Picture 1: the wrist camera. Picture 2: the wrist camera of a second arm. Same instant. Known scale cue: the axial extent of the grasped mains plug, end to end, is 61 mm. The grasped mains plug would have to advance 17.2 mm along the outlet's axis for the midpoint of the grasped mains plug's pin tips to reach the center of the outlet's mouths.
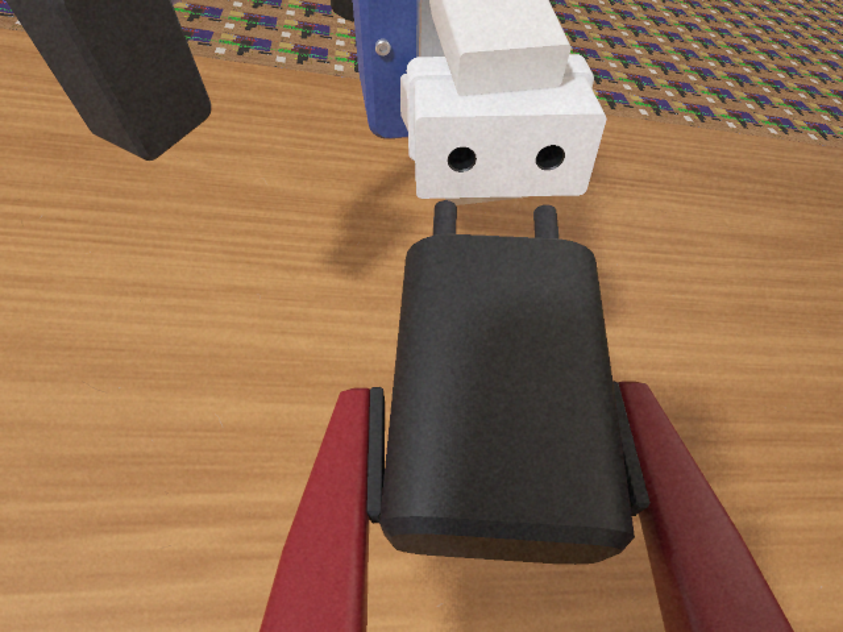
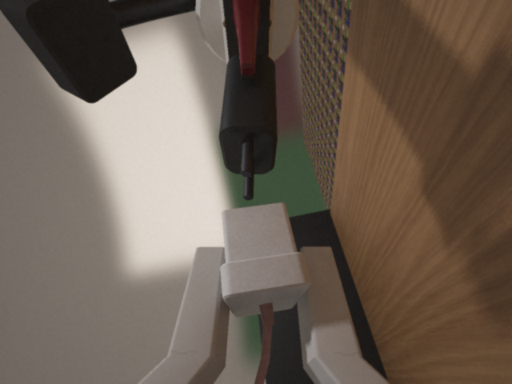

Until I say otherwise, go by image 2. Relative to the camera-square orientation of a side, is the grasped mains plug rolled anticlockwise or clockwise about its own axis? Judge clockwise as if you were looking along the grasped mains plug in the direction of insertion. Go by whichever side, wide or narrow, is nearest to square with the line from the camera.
clockwise

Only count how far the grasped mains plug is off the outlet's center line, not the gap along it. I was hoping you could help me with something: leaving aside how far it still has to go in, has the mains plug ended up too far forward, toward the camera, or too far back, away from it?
forward

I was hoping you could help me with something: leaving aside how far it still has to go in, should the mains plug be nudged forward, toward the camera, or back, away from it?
back

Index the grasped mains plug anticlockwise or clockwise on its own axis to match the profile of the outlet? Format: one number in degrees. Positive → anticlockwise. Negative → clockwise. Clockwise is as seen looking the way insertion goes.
0

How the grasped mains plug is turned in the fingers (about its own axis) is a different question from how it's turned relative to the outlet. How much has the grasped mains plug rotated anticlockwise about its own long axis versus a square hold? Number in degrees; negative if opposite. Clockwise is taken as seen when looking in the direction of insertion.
0

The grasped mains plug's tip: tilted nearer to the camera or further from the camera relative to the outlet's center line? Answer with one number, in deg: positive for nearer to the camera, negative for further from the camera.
-5

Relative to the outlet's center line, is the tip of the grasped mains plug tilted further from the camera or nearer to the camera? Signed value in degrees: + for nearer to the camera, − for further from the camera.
-5

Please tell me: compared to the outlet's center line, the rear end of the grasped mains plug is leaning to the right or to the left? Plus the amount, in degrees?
right, 10°

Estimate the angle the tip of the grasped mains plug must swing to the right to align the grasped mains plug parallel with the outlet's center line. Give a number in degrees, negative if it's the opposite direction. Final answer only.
10
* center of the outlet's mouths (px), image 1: [506, 158]
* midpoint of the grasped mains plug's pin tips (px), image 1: [495, 208]
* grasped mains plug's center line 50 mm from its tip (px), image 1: [499, 469]
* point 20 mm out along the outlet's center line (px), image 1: [520, 217]
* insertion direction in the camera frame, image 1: [-0.03, -0.76, 0.65]
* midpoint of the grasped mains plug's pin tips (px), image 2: [247, 187]
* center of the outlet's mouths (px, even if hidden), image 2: [254, 232]
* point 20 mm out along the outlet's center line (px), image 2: [247, 188]
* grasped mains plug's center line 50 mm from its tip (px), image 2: [251, 97]
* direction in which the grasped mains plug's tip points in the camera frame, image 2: [-0.02, 0.89, -0.46]
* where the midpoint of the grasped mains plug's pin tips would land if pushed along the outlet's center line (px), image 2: [253, 227]
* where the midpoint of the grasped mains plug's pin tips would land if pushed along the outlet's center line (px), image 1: [485, 158]

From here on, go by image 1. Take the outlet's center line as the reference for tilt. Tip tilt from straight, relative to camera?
8° toward the camera.
